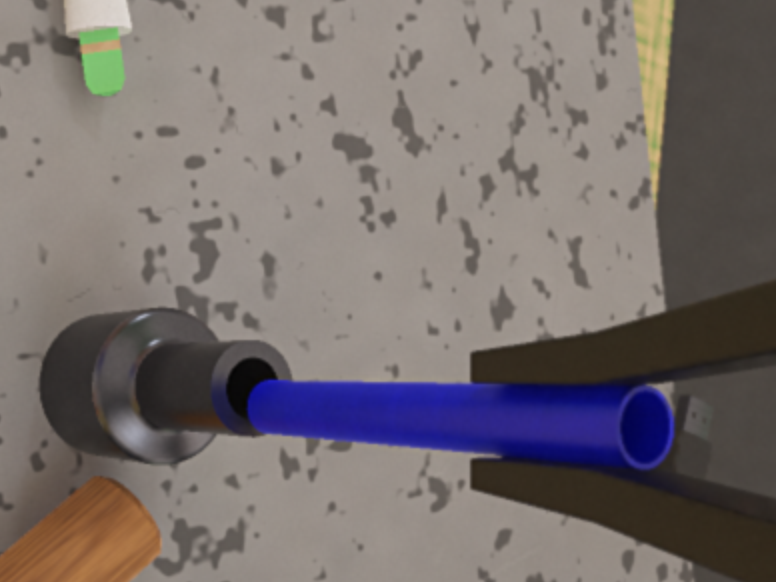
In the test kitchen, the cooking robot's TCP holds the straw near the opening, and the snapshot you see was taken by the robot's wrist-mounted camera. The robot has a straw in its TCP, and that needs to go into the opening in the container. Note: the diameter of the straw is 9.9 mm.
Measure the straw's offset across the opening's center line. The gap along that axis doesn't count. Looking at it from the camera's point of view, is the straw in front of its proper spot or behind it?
behind
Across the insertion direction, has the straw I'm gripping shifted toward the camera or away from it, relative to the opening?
It has shifted away from the camera.
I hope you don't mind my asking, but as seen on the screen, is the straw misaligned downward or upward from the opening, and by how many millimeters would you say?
Downward, 3.3 mm
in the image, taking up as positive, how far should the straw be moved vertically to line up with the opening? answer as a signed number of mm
+3.3 mm
